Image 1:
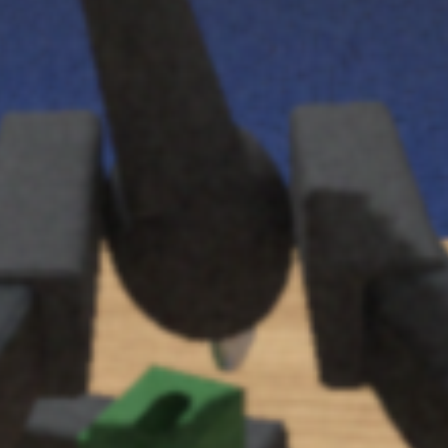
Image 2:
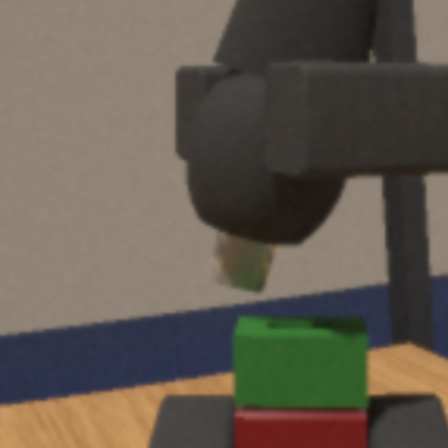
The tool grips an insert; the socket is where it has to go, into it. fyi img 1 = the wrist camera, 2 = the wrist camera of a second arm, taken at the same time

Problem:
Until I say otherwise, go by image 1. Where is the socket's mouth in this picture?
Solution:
(164, 412)
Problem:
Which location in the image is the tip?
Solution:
(236, 349)
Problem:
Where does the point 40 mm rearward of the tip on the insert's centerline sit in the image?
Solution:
(141, 28)
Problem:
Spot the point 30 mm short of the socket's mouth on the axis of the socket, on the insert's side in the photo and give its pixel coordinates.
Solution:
(154, 148)
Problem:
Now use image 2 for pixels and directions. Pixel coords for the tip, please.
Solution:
(235, 284)
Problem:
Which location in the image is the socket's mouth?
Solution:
(301, 325)
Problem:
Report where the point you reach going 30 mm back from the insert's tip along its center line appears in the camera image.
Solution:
(297, 48)
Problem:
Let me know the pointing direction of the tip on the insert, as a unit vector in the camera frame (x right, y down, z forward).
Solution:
[-0.26, 0.95, 0.19]
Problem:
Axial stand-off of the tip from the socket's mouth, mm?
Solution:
4.2 mm
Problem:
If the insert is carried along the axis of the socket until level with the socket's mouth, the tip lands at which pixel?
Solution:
(235, 317)
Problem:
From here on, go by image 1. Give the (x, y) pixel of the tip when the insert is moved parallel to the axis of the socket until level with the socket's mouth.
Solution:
(236, 382)
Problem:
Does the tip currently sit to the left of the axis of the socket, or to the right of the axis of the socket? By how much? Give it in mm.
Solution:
right, 7.6 mm
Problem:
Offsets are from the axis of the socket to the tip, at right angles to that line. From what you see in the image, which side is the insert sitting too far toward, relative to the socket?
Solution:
The right
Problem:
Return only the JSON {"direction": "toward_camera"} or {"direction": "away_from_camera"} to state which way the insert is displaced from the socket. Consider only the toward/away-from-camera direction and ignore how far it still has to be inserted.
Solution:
{"direction": "away_from_camera"}
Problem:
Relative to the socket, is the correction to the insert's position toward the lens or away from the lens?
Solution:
Toward the lens
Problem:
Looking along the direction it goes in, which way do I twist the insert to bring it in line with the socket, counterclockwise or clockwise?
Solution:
Twist it 7° clockwise.
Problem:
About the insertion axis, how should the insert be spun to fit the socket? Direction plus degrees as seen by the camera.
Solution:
CW 7°
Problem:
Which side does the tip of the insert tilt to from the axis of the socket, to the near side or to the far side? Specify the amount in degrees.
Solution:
far side, 11°
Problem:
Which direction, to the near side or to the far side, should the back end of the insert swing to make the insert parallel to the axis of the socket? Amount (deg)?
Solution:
far side, 11°
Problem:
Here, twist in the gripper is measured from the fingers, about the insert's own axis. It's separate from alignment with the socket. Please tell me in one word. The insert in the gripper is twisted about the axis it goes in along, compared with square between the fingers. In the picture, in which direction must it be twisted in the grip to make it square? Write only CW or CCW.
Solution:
CCW
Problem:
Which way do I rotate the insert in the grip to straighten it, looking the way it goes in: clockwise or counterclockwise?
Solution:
counterclockwise
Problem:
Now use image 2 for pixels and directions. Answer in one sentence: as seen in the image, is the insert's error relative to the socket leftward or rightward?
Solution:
Its error is leftward.
